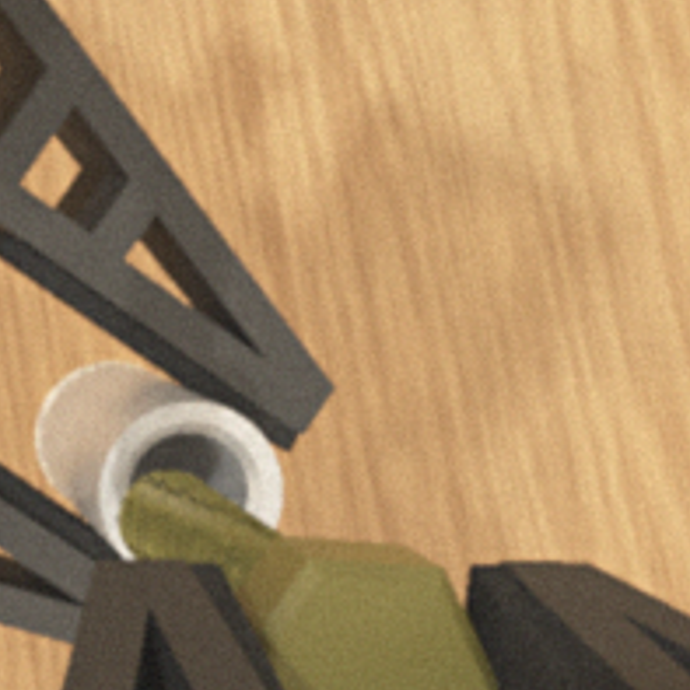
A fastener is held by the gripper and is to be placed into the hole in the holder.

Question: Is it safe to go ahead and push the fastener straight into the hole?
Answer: No. Move the fastener 3 mm to the right and 1 mm toward the top of the picture. Then push it straight in.
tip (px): (167, 519)
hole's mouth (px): (191, 493)
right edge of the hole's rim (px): (251, 493)
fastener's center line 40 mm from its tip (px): (329, 649)
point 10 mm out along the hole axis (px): (223, 516)
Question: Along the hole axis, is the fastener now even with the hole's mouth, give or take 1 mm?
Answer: no
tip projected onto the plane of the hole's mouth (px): (156, 510)
